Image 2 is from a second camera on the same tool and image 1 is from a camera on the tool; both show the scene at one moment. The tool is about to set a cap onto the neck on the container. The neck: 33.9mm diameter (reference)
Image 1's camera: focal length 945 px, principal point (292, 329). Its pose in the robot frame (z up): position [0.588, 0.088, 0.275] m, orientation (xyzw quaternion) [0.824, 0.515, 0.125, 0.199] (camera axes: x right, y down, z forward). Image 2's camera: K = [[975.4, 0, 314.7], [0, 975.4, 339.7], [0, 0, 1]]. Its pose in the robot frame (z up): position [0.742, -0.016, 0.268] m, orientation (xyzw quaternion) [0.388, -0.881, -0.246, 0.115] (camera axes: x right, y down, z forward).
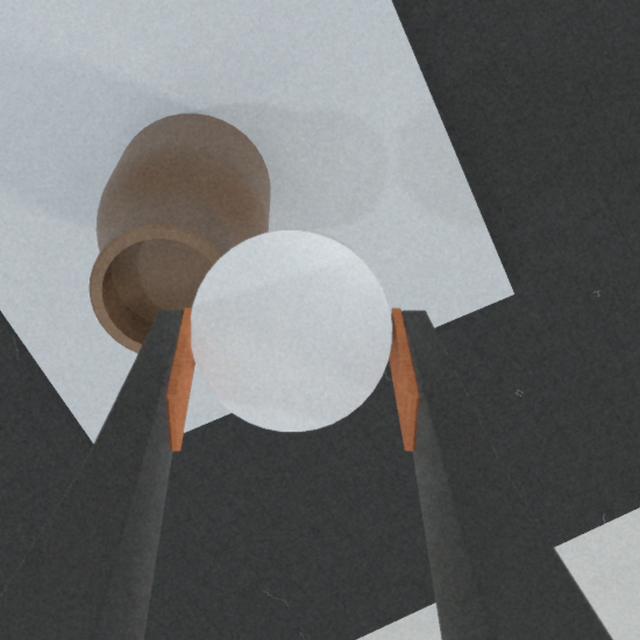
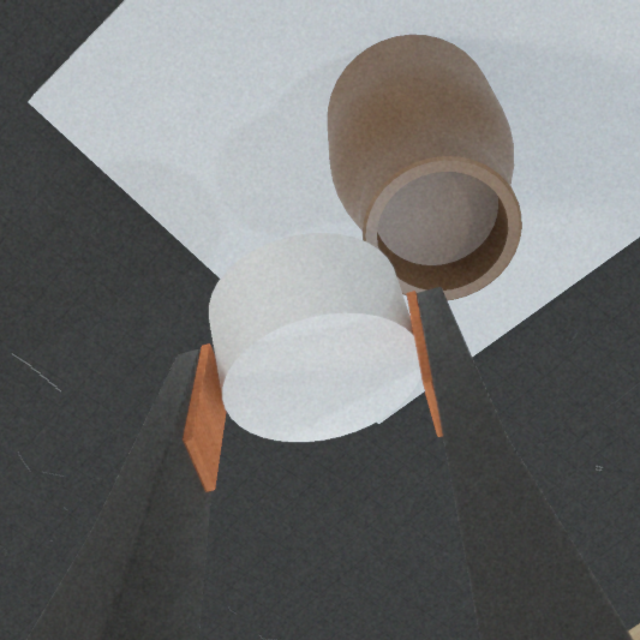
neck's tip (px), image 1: (163, 295)
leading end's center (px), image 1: (298, 321)
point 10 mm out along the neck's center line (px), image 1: (157, 315)
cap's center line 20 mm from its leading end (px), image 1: (290, 331)
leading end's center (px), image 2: (303, 302)
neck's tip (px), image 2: (442, 233)
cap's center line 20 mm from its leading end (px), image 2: (323, 378)
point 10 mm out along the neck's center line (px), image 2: (448, 254)
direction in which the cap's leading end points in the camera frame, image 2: [-0.19, -0.75, 0.63]
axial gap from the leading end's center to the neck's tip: 13.6 mm
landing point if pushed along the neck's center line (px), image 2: (303, 271)
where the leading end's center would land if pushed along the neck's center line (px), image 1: (298, 294)

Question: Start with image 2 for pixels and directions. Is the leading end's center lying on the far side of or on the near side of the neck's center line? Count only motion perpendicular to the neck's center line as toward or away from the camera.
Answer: far side

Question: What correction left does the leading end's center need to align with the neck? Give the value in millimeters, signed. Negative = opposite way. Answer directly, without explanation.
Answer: -30.4

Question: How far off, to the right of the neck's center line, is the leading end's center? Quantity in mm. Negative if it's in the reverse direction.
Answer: -30.4

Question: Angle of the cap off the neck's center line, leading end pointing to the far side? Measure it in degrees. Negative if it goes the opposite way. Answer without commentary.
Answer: -20

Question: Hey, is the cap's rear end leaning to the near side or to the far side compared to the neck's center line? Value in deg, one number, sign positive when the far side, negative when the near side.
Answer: 20

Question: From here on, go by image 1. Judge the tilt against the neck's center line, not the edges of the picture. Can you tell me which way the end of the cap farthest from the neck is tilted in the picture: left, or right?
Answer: Left
